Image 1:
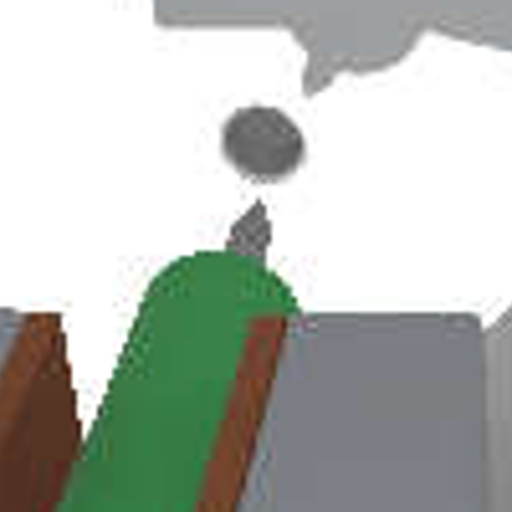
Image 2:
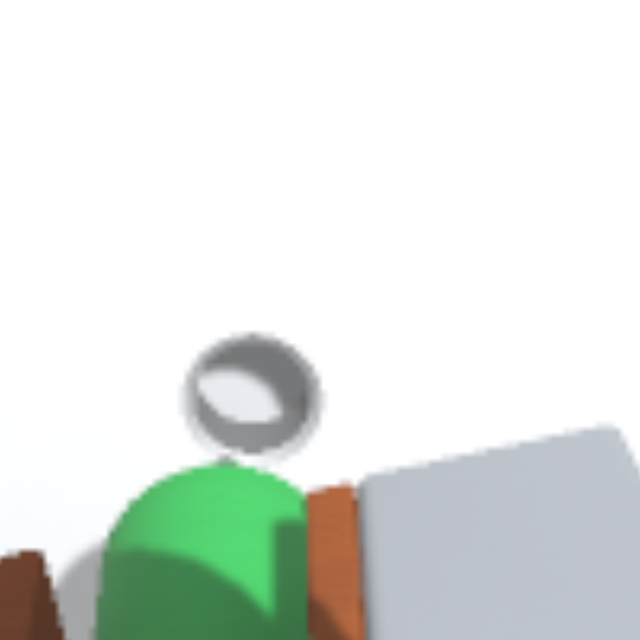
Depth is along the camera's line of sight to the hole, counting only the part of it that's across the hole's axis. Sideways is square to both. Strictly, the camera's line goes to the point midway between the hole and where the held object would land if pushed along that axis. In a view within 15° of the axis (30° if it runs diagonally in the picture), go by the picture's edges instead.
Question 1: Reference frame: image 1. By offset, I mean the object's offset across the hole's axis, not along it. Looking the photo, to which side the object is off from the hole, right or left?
Right
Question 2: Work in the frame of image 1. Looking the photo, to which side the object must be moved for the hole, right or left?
Left
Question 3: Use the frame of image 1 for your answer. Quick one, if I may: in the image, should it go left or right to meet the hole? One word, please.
left
